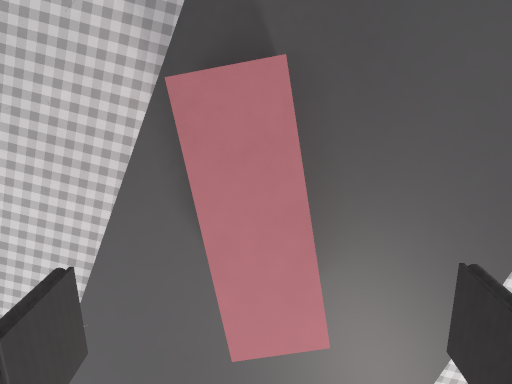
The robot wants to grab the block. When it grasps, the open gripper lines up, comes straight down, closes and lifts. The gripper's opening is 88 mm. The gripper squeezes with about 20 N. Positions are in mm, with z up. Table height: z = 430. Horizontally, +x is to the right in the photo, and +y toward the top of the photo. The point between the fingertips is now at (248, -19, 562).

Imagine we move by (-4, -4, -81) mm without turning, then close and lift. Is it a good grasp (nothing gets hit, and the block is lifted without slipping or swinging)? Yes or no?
Yes

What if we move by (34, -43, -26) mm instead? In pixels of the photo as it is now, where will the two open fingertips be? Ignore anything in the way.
(234, 378) and (500, 377)

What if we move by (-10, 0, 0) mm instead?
(38, 310) and (407, 307)

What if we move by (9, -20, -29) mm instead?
(157, 313) and (429, 311)

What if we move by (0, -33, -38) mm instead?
(139, 331) and (386, 329)

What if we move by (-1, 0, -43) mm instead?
(133, 239) and (388, 236)

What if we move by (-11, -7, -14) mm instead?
(67, 303) and (382, 301)

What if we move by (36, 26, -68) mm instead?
(243, 151) and (471, 148)
